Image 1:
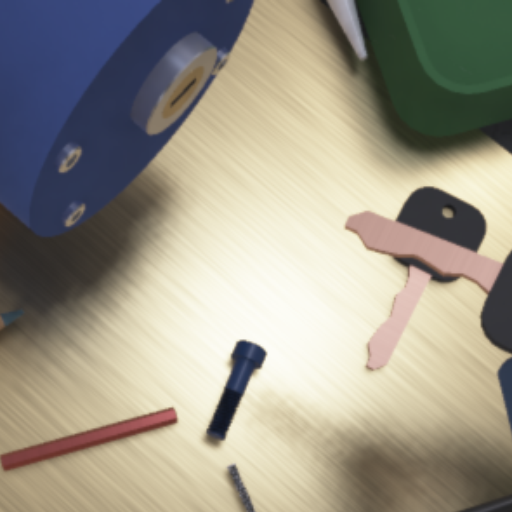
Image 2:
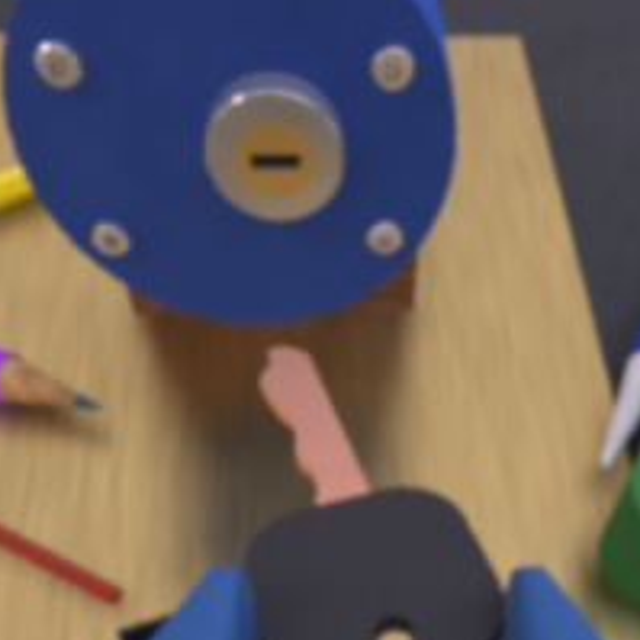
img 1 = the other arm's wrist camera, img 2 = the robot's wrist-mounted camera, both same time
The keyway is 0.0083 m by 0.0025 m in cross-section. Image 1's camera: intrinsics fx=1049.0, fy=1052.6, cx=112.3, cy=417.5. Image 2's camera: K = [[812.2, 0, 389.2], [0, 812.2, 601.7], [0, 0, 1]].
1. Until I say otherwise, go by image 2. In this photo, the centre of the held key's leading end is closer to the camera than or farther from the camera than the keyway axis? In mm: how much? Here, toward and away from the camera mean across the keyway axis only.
Closer, 2.3 mm
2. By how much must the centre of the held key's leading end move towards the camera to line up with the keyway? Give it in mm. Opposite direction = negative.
-2.3
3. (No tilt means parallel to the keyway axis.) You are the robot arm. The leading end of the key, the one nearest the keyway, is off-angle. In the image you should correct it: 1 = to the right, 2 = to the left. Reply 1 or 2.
1
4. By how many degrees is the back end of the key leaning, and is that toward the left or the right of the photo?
13°, toward the right.
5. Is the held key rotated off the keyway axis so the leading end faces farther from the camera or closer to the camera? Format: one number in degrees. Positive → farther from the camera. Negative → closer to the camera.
13
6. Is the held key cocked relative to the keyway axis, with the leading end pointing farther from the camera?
Yes
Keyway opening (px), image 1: (183, 92)
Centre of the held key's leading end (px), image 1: (346, 222)
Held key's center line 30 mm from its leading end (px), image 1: (484, 277)
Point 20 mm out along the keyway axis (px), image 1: (252, 151)
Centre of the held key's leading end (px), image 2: (276, 353)
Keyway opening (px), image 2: (275, 161)
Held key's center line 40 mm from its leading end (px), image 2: (360, 557)
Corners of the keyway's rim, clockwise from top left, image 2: (249, 153), (300, 154), (301, 168), (251, 168)
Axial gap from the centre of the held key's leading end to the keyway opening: 45.2 mm
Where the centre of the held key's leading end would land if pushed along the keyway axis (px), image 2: (276, 147)
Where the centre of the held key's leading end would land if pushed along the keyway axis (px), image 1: (185, 86)
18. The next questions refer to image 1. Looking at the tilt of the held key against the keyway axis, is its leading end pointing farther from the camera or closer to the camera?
Farther
